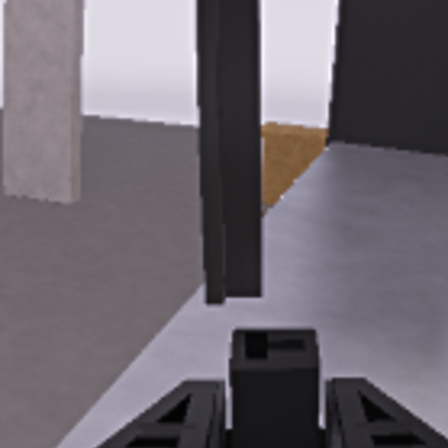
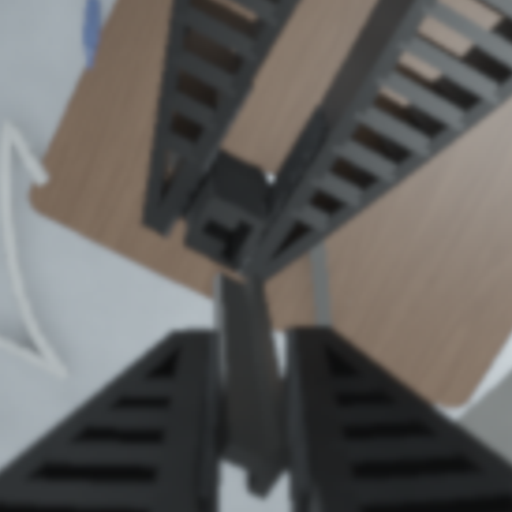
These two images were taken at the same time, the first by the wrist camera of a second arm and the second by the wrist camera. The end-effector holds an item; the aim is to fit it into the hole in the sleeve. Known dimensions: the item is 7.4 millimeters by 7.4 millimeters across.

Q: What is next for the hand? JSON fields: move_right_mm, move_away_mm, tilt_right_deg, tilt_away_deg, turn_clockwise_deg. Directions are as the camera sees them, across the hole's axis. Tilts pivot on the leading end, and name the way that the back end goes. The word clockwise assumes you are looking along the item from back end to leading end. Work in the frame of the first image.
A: {"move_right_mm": 5.0, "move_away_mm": -6.0, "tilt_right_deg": 0, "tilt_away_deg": 4, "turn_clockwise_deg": -1}
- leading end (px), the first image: (235, 292)
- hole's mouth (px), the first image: (274, 345)
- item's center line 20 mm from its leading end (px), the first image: (231, 149)
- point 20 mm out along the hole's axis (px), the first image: (273, 197)
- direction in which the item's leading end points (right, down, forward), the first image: [0.00, 0.93, 0.37]
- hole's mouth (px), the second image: (224, 234)
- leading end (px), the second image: (234, 285)
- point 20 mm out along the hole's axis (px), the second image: (223, 279)
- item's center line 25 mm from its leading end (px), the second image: (240, 342)
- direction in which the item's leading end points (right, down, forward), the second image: [-0.04, -0.15, 0.99]
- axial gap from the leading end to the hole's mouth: 5 mm
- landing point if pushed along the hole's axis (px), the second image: (234, 274)
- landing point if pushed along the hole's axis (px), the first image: (236, 326)
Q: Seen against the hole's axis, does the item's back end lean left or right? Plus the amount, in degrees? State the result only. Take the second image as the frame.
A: 2° right
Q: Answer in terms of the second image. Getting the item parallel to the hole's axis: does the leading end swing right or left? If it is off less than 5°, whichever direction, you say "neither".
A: neither
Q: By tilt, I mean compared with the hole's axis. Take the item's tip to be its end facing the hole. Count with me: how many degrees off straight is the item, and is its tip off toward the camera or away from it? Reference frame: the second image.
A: 4 degrees, away from the camera.
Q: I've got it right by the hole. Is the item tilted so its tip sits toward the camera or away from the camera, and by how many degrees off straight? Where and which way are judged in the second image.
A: Tip away from the camera, 4°
